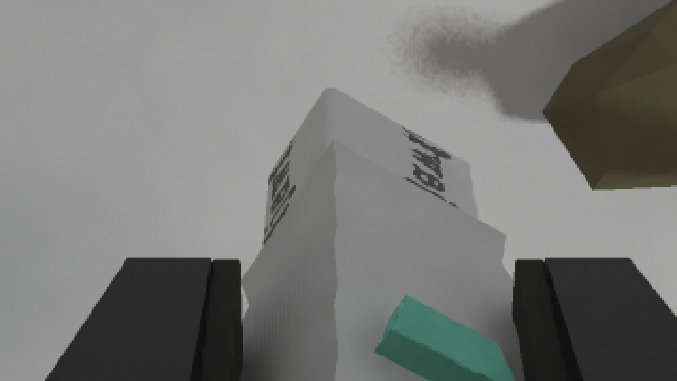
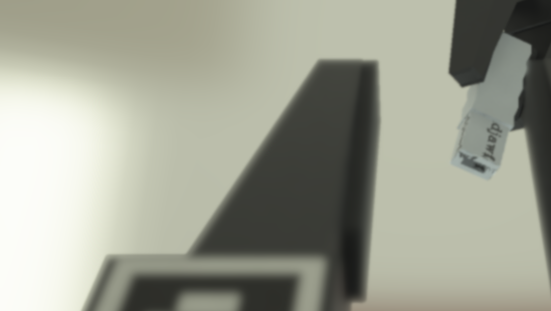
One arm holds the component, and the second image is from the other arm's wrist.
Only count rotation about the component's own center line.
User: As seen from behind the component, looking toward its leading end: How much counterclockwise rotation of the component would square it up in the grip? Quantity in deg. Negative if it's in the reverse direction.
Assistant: 31
